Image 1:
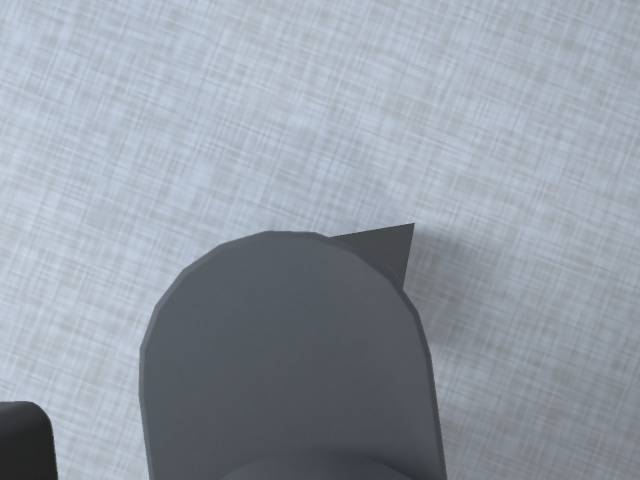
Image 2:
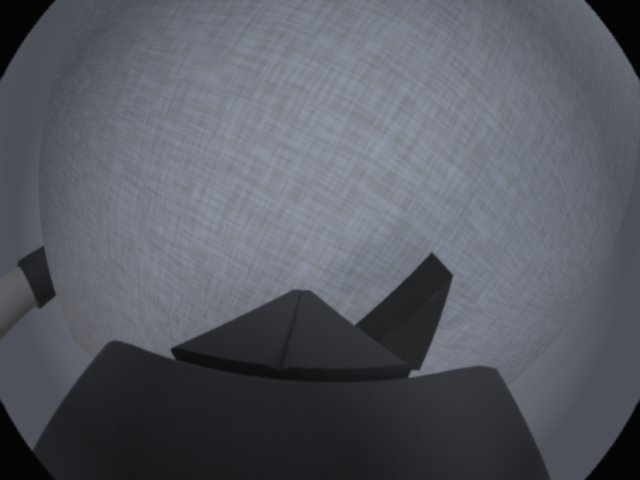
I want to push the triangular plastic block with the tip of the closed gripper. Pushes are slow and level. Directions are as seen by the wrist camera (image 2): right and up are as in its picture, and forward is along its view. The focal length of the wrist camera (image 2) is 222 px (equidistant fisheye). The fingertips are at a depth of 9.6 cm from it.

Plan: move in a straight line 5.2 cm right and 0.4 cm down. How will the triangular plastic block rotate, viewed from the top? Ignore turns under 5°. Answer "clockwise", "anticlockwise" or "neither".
clockwise

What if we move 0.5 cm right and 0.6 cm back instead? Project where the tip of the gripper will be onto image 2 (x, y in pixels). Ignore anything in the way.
(314, 305)
